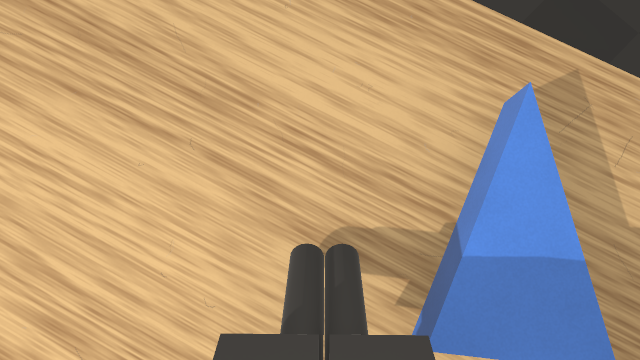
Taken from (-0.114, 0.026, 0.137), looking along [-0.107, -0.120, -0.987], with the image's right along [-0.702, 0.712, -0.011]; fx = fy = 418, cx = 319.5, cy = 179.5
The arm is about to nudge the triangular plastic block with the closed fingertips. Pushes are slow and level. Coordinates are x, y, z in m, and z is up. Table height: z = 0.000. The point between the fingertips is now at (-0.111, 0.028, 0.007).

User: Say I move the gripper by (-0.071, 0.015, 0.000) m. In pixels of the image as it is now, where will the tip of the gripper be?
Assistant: (514, 130)

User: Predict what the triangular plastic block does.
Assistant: It slides, and turns clockwise by about 20° (seen from above).
